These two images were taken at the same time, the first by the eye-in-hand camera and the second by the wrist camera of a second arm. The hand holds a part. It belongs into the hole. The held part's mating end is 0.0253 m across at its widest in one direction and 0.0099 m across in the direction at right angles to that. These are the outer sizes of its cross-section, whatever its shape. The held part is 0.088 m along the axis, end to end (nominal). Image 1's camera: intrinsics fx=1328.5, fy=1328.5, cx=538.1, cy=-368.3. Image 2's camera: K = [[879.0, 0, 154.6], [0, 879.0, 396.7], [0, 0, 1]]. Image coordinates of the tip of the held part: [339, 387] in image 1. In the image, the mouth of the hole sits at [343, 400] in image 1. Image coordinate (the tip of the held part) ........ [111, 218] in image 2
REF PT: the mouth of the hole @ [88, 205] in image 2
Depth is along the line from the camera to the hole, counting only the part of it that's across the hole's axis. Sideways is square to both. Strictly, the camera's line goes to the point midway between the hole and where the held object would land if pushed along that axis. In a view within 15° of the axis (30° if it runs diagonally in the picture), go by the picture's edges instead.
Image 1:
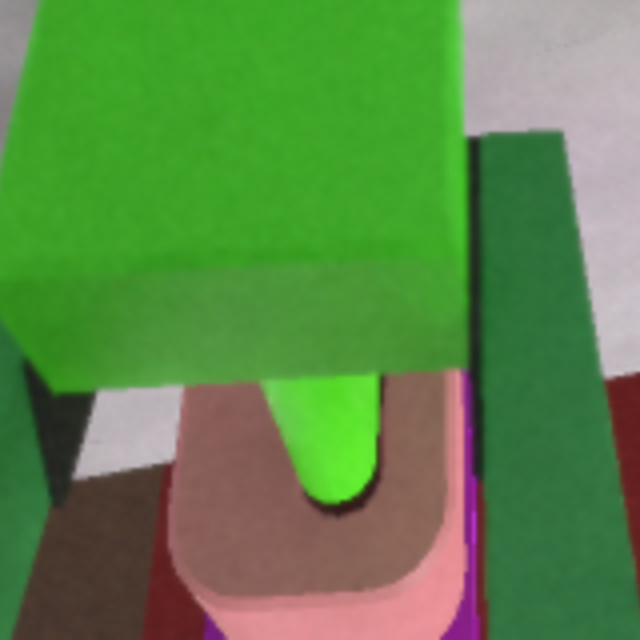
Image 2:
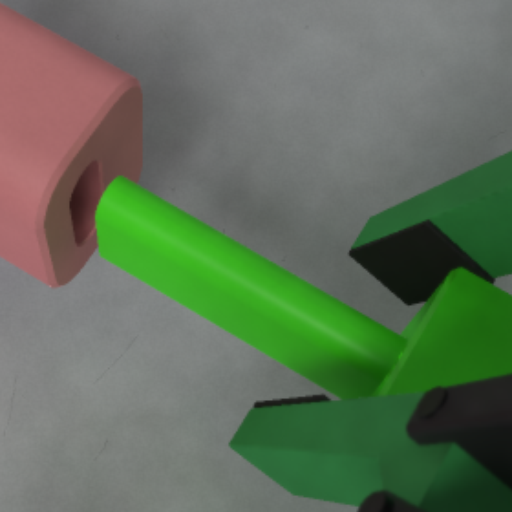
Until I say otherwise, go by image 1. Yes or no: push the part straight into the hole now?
Yes. It's lined up and straight, so slide it straight in.

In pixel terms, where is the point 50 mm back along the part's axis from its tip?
[295, 229]

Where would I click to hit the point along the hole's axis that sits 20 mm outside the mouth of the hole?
[328, 347]

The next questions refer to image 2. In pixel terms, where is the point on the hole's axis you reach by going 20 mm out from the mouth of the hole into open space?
[173, 254]

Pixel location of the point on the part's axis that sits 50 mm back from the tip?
[330, 345]

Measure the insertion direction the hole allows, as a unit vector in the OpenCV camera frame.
[-0.85, -0.52, 0.14]

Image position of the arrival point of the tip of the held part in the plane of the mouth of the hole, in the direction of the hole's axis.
[88, 204]

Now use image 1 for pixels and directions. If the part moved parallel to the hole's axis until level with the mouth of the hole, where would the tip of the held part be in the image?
[343, 401]
